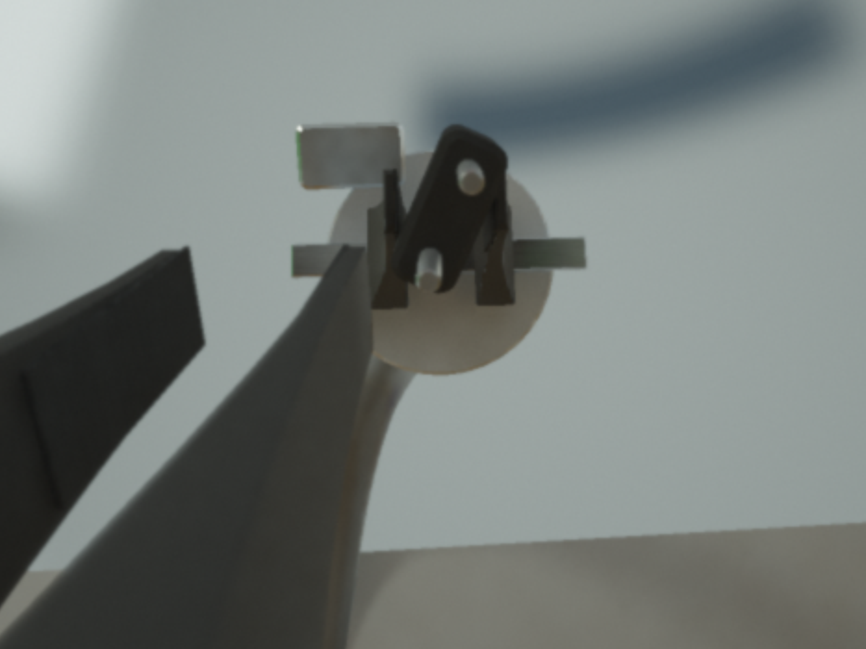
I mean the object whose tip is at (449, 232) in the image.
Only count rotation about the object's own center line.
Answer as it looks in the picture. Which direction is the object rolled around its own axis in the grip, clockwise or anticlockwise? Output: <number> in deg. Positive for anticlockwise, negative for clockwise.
-24.4
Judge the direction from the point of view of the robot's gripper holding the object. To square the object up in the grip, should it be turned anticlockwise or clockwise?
clockwise
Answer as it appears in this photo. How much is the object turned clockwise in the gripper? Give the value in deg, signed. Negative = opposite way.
24.4
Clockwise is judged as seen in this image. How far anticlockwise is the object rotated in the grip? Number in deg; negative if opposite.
-24.4
